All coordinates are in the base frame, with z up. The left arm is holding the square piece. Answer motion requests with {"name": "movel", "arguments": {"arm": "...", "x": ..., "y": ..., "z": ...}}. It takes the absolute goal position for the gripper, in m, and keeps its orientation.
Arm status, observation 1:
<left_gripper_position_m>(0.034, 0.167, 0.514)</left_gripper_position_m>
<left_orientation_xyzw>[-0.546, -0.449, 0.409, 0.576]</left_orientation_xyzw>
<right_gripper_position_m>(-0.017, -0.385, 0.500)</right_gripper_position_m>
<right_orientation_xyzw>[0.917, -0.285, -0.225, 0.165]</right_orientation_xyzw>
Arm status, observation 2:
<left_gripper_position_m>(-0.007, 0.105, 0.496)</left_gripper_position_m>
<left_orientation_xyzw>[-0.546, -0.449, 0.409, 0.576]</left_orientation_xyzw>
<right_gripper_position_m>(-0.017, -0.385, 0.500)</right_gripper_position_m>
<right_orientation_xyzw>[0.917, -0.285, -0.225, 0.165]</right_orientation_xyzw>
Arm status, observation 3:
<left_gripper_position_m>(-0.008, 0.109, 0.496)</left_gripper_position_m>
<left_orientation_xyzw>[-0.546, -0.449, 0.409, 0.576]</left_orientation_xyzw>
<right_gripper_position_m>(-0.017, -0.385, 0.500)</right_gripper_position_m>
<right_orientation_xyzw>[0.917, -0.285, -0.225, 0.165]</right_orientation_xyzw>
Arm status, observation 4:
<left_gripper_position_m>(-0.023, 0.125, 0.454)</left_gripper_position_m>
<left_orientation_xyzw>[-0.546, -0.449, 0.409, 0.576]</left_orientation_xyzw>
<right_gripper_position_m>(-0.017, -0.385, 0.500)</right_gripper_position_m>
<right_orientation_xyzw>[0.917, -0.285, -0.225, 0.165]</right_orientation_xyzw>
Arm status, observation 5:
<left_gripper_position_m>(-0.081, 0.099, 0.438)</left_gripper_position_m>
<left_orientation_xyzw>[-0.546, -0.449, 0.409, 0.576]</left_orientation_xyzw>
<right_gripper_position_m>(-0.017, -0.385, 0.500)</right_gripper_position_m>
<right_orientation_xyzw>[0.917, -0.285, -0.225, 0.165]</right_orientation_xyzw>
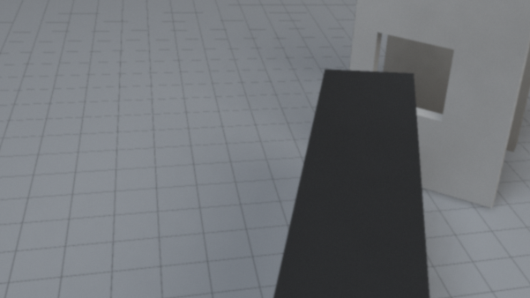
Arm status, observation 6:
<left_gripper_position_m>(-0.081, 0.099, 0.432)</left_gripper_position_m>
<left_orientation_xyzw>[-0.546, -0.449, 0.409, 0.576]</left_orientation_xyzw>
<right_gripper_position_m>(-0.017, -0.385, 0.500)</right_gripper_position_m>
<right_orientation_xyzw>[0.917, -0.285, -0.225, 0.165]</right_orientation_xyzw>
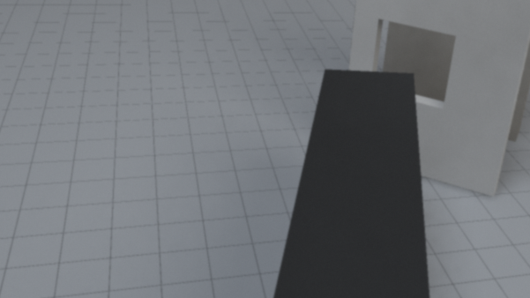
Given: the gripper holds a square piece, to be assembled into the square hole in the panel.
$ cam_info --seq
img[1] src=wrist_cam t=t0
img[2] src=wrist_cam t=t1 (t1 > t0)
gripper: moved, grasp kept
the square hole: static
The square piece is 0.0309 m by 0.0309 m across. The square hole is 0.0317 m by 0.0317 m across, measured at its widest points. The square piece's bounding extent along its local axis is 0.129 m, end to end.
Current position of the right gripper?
(-0.017, -0.385, 0.500)
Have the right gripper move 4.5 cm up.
{"name": "movel", "arguments": {"arm": "right", "x": -0.017, "y": -0.385, "z": 0.545}}
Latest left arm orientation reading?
[-0.546, -0.449, 0.409, 0.576]
